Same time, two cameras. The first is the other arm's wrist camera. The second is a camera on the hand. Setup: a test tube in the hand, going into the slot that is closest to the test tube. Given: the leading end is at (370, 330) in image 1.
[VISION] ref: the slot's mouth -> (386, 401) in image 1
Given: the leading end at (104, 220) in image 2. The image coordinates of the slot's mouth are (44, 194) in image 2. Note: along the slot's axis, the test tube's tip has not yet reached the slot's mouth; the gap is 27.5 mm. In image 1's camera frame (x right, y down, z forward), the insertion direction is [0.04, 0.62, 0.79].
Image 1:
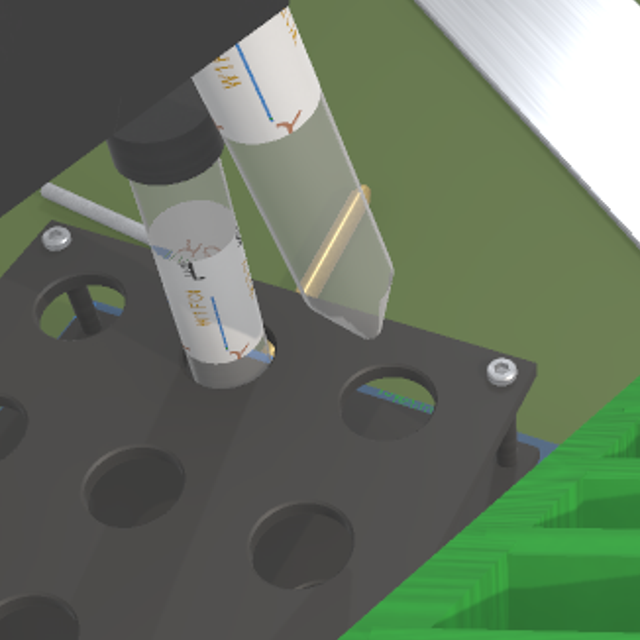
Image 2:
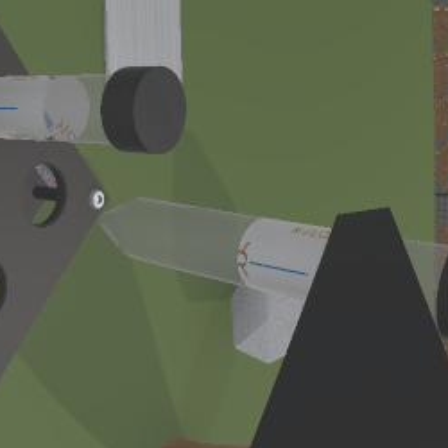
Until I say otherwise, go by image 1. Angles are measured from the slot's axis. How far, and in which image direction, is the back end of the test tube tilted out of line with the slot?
10° to the left
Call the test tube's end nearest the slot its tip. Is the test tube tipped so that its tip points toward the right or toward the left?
Its tip points toward the right.
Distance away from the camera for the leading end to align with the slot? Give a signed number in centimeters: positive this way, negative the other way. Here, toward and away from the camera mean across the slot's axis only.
0.52
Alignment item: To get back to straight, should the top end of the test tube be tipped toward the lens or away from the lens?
The top end should be tipped 3° away from the lens.
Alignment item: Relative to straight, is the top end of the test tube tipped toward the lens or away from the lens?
The top end is tipped 3° toward the lens.
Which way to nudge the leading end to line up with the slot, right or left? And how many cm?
0.09 cm right
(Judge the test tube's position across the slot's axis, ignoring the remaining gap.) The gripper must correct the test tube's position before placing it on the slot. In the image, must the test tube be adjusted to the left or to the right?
To the right
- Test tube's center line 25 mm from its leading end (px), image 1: (331, 244)
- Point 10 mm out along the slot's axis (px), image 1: (381, 369)
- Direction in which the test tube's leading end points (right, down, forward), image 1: [0.19, 0.53, 0.82]
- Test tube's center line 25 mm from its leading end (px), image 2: (163, 233)
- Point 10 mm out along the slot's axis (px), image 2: (66, 197)
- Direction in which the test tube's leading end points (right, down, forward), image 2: [-0.81, -0.05, 0.58]
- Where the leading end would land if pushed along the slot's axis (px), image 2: (40, 210)
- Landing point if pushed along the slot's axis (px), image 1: (385, 421)
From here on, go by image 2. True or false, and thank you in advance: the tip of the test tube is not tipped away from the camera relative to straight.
False
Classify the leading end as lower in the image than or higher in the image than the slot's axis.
Lower
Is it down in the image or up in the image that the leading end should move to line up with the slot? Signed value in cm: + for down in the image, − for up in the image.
-0.52
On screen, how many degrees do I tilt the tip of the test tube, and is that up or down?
3°, down
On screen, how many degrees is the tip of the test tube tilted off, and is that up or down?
3°, up
